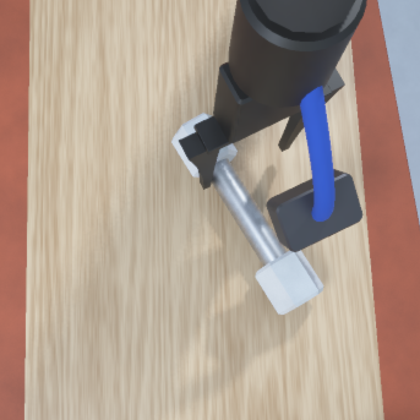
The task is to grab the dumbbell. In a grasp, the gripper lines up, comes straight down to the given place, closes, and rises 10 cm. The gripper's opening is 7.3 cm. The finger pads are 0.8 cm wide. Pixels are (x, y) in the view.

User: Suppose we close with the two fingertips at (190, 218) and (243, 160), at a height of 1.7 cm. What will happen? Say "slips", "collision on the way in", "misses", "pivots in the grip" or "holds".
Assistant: pivots in the grip
